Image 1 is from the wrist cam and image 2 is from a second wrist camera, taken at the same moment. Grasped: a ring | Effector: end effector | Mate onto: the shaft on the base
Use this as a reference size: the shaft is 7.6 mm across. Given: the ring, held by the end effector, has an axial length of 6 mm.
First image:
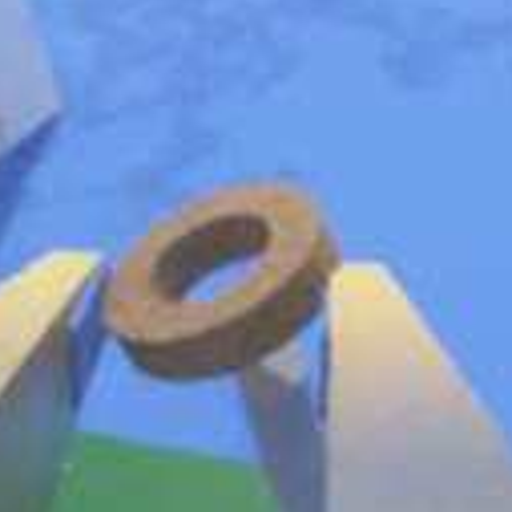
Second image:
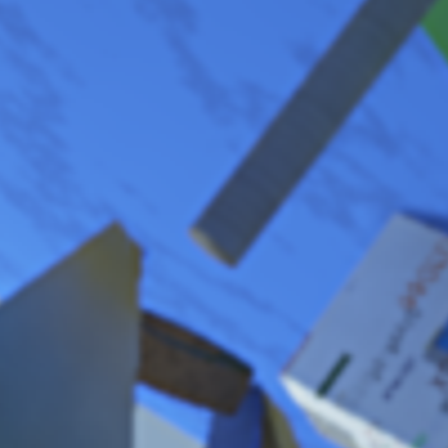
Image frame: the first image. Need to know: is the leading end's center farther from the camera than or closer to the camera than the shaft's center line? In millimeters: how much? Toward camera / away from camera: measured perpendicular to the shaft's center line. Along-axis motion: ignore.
Farther, 0.6 mm

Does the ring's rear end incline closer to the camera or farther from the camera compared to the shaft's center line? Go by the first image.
Farther

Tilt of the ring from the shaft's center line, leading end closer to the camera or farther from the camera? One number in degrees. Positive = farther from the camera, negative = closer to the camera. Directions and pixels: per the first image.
-17

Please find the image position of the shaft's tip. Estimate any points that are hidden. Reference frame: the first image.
(269, 367)

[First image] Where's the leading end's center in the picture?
(232, 301)

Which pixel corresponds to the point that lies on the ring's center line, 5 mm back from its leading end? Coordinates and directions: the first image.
(211, 262)

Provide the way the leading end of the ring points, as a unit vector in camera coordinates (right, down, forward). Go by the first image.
[0.38, 0.73, 0.57]

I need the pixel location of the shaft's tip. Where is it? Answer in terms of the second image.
(211, 249)

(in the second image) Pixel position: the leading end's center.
(170, 329)

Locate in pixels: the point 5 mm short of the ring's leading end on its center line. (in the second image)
(152, 367)

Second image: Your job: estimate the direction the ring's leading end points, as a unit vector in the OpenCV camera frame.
[0.43, -0.89, -0.11]

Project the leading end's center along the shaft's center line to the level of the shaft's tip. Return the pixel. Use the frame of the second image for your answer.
(223, 259)

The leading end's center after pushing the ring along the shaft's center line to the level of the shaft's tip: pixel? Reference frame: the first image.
(251, 367)

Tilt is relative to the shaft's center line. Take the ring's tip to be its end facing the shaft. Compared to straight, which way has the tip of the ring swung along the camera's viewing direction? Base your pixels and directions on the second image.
Toward the camera
